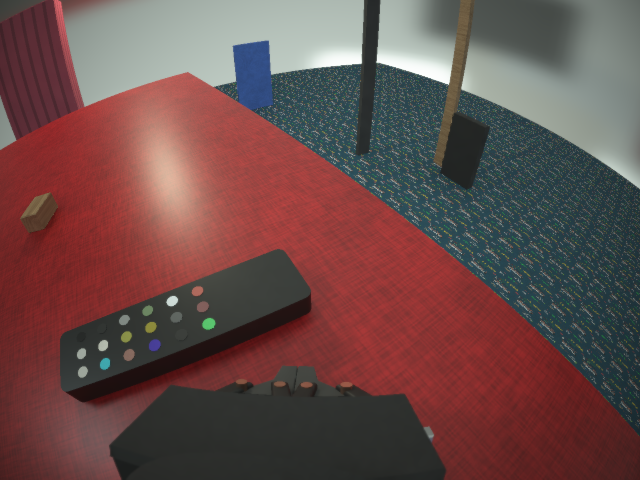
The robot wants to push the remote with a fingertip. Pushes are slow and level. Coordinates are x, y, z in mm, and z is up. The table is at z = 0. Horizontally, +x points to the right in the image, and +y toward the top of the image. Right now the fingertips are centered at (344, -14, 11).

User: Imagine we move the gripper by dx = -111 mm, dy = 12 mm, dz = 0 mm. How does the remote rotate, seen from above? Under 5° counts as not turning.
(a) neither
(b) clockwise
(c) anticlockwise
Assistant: b

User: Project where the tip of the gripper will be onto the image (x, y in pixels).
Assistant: (109, 337)

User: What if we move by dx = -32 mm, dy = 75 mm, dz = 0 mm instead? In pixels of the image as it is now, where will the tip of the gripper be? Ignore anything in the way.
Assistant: (251, 260)

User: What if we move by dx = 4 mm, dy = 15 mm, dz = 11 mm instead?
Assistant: (307, 340)

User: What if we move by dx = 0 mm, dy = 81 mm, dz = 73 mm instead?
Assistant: (298, 147)
